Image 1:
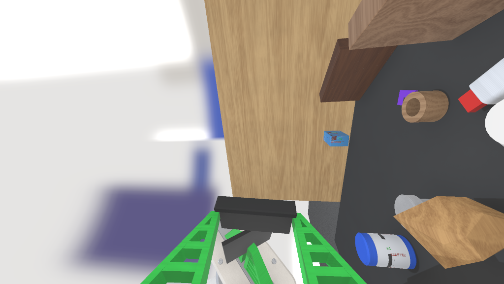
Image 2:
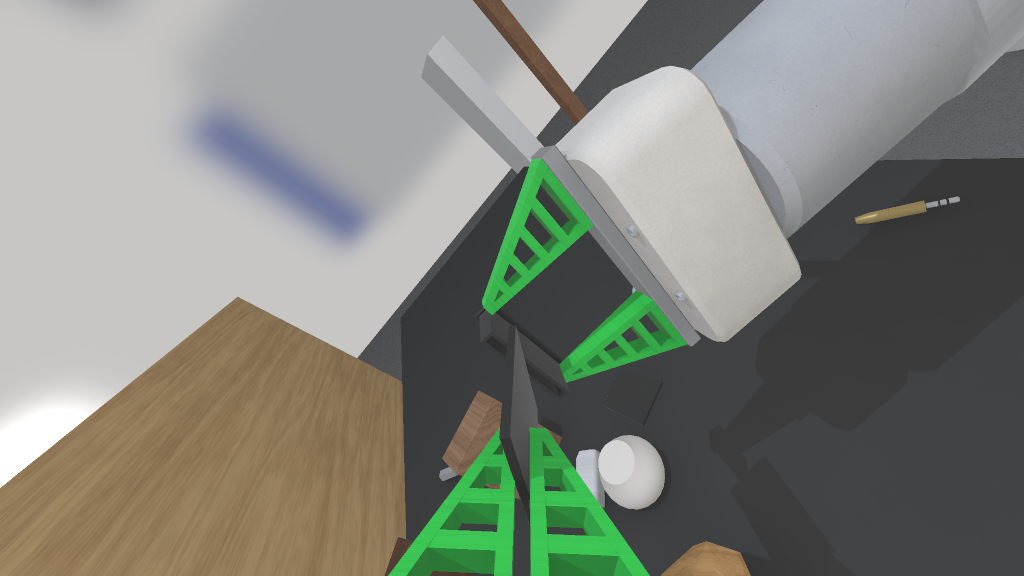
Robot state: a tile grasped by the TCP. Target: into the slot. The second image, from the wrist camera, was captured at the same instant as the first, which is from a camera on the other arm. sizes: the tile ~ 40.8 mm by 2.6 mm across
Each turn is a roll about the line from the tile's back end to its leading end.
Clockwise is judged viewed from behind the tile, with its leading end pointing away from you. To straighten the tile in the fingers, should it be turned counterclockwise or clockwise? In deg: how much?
clockwise, 12°
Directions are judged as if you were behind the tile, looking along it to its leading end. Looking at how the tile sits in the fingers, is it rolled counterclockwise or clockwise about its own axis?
counterclockwise
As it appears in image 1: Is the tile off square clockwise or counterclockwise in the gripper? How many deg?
clockwise, 12°
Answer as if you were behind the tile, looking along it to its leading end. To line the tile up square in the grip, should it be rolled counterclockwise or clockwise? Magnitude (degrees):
clockwise, 12°
